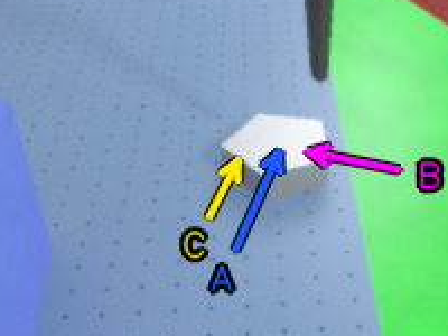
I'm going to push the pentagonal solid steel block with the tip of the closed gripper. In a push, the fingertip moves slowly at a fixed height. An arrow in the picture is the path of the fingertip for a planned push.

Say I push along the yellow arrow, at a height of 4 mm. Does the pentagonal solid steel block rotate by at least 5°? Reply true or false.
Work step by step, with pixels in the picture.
The push goes from (209, 217) to (237, 160).
In the picture, it goes mostly up.
The center of mass is at (279, 154). Projected to the push's height, it's at (279, 160).
The push's line passes left of the center of mass.
Pushing up, left of the center of mass, turns it clockwise.
Answer: true
